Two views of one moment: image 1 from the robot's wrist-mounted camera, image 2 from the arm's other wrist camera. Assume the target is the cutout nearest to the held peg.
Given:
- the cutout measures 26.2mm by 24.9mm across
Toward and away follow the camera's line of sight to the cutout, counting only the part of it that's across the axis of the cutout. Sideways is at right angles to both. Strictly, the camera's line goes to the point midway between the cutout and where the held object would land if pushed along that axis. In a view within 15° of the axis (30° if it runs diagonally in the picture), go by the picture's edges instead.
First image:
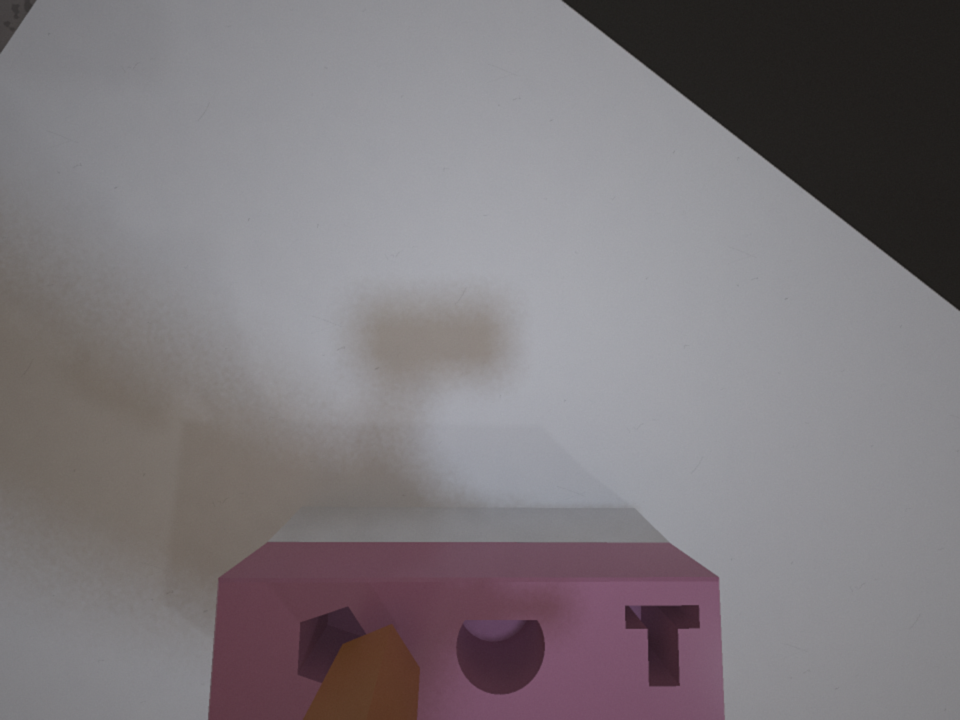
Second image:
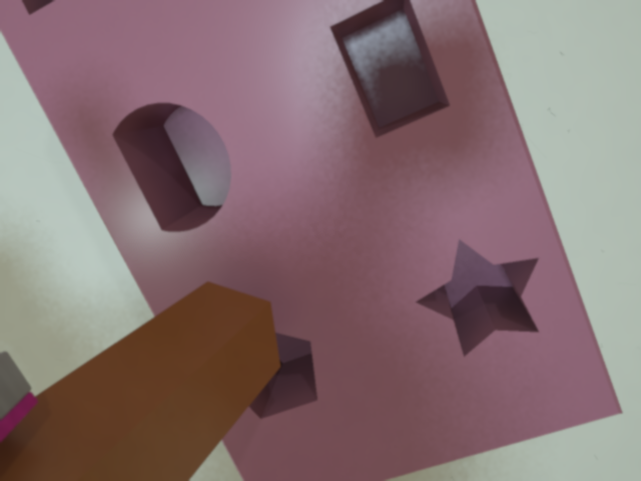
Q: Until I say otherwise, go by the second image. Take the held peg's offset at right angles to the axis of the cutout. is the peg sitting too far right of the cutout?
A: no
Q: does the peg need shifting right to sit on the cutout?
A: yes
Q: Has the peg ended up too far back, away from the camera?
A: No
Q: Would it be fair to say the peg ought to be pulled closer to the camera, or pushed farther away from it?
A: pushed
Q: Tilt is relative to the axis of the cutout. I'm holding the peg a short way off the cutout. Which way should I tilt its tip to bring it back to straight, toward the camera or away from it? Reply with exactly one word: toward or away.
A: away
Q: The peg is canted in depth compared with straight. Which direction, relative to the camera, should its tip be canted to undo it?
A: Away from the camera
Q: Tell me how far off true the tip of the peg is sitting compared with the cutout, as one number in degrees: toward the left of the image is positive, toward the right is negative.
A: -10°
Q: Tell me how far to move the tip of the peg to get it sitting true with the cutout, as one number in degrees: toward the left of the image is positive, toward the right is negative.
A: 10°
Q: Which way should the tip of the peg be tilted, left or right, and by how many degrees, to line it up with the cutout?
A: Left, 10 degrees
